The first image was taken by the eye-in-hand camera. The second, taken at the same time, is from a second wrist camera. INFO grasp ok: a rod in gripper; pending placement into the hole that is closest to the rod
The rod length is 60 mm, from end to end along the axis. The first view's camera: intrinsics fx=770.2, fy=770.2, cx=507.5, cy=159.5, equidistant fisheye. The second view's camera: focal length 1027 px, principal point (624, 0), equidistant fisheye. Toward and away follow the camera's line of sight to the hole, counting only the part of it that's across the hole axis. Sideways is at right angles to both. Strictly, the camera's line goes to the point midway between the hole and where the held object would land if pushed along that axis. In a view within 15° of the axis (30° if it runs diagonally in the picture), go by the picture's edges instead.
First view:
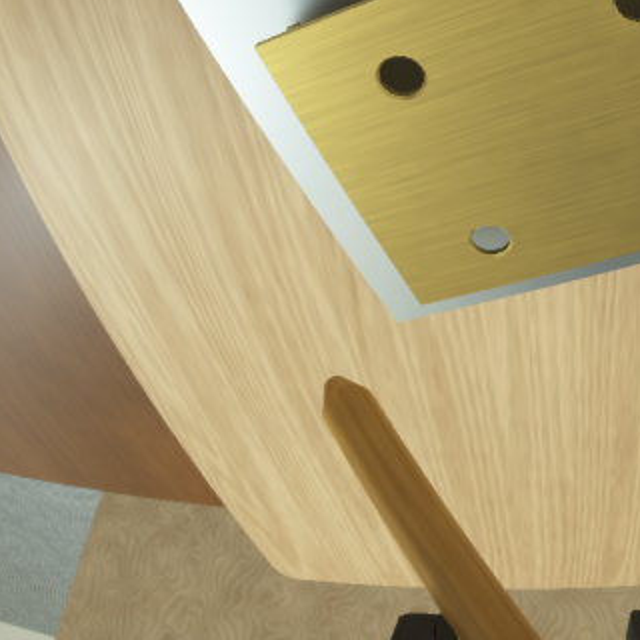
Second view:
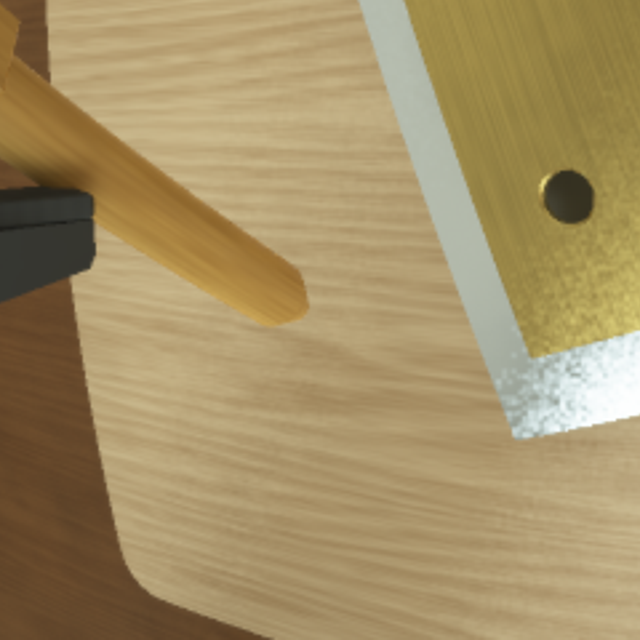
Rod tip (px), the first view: (334, 383)
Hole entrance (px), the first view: (401, 78)
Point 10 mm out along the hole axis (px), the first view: (393, 106)
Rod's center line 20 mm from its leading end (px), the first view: (406, 502)
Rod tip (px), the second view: (297, 308)
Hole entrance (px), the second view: (566, 197)
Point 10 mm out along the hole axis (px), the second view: (541, 208)
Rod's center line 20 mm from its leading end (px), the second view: (181, 232)
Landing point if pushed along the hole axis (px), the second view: (570, 194)
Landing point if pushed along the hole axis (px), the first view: (404, 80)
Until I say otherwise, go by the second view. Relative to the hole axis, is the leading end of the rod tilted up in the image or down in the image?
Down
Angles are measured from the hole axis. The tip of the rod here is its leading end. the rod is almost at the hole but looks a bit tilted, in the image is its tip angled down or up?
its tip is angled down.
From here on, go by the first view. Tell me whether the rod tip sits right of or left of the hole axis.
Right
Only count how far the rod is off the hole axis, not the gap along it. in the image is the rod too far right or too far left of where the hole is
too far right
